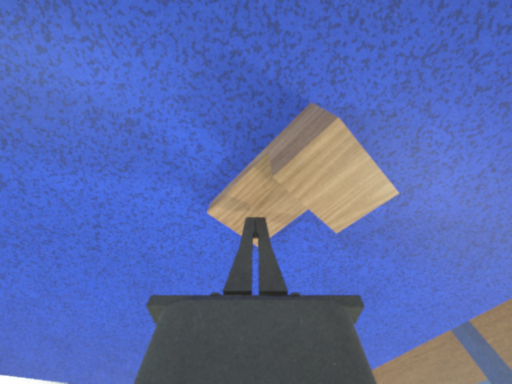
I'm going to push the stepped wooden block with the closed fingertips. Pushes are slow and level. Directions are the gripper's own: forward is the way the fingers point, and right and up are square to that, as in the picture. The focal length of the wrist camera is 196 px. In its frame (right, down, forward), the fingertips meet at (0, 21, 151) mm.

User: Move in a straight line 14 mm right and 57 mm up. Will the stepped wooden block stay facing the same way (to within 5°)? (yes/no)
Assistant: no
